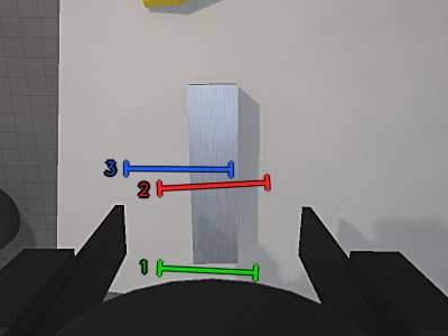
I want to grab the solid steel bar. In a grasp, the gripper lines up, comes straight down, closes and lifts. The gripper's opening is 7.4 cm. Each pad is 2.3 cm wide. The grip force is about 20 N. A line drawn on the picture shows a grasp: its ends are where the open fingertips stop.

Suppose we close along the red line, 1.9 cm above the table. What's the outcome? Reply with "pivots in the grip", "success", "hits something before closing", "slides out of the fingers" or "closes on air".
success
